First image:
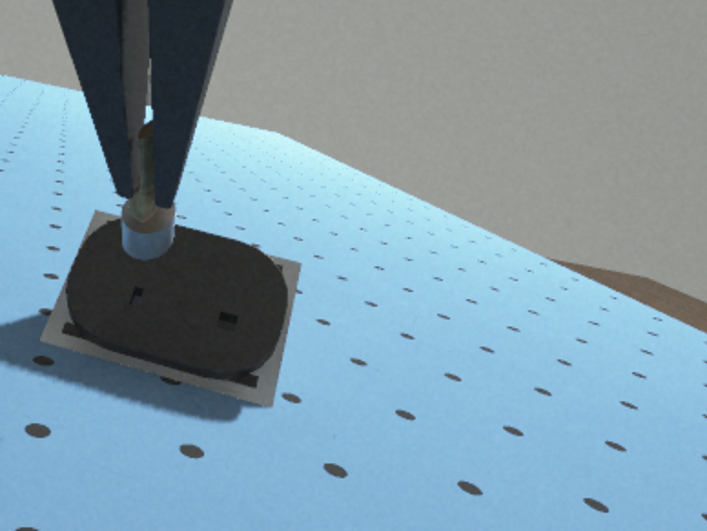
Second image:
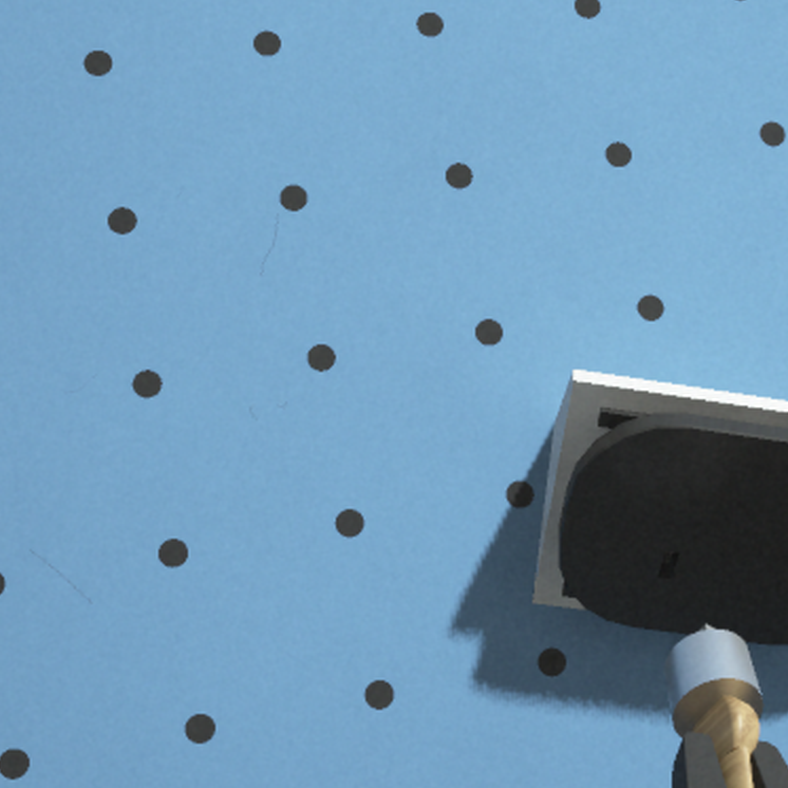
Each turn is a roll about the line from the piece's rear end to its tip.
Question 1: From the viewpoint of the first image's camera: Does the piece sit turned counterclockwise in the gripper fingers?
No

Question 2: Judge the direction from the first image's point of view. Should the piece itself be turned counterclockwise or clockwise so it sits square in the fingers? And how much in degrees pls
Counterclockwise, 21.7°

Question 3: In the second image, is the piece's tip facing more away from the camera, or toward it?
Away

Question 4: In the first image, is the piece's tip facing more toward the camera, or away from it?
Away
